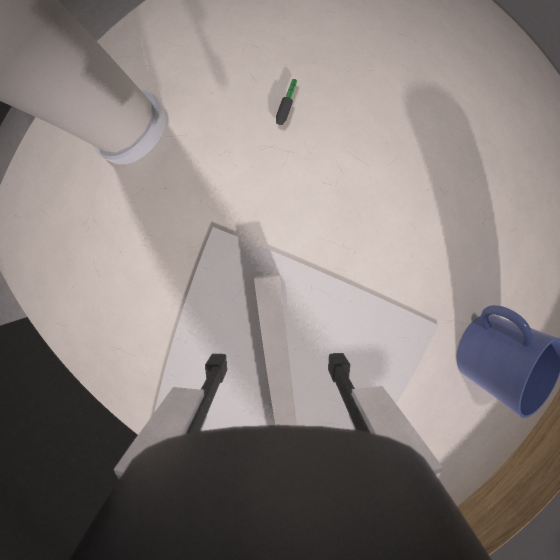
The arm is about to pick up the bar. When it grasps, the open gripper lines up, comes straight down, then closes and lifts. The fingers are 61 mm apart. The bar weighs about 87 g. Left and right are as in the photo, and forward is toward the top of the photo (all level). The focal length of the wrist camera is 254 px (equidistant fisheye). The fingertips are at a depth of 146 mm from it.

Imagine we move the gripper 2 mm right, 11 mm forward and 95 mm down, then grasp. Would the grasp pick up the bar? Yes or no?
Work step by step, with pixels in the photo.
Open fingertips: (246, 309) and (311, 309)
Their height above the table: 6 mm
Way in: clear.
The fingers overlap it by 13 mm from their tips.
Width at the pads: 23 mm
Once gripped, the pads press on it head-on.
Weight: about 87 g
Center of mass: (280, 383), 78 mm horizontally from the middle of where it's gripped
The pads can hold that.
Answer: Yes
